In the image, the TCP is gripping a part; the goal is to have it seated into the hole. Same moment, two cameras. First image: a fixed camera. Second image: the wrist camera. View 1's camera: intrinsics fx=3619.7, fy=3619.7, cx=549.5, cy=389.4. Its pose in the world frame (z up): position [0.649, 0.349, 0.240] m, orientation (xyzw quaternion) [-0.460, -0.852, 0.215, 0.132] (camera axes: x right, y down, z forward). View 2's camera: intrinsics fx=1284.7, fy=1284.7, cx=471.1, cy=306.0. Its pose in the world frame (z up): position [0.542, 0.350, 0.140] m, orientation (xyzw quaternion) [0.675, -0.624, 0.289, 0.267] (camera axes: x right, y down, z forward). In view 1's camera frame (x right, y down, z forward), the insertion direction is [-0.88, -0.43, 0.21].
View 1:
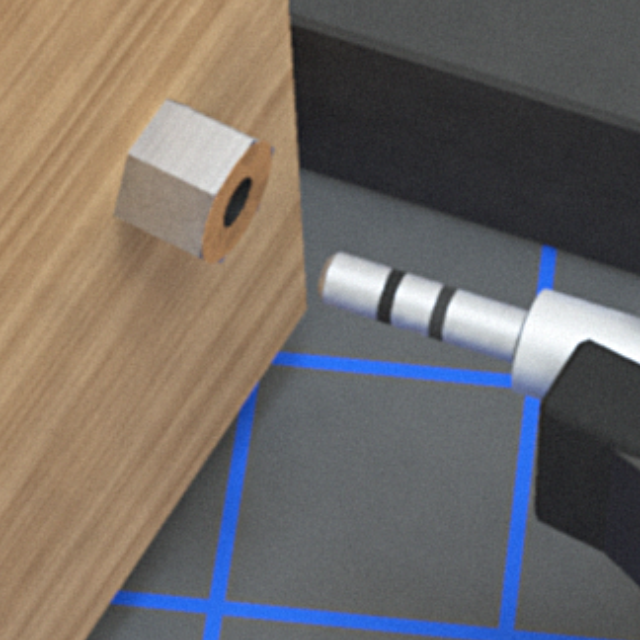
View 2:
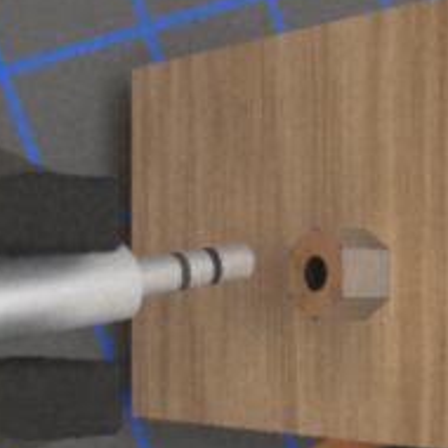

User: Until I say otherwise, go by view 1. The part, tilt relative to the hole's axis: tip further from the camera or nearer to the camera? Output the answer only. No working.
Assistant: nearer
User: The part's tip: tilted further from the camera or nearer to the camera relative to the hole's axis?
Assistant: nearer
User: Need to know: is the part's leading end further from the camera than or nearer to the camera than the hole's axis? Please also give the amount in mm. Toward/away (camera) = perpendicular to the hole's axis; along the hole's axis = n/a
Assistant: further, 0.9 mm
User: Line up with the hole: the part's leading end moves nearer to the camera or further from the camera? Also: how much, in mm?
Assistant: nearer, 0.9 mm
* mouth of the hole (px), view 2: (315, 273)
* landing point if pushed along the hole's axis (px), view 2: (305, 261)
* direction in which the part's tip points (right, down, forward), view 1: [-0.94, -0.30, 0.15]
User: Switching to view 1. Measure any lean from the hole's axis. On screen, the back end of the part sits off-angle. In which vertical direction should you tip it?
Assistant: Down
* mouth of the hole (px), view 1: (237, 202)
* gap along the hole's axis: 7.2 mm
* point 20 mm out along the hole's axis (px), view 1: (508, 333)
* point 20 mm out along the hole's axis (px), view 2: (139, 269)
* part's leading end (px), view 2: (246, 260)
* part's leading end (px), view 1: (324, 275)
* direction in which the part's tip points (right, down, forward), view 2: [0.68, -0.16, 0.72]
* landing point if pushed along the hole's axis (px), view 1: (228, 229)
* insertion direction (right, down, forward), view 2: [0.69, 0.00, 0.72]
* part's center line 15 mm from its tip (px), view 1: (544, 344)
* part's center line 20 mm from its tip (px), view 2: (58, 290)
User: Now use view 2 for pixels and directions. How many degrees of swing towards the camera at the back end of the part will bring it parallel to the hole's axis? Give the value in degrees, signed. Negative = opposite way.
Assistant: -1
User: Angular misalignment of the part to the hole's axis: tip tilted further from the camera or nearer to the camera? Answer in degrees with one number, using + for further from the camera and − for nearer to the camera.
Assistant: 1
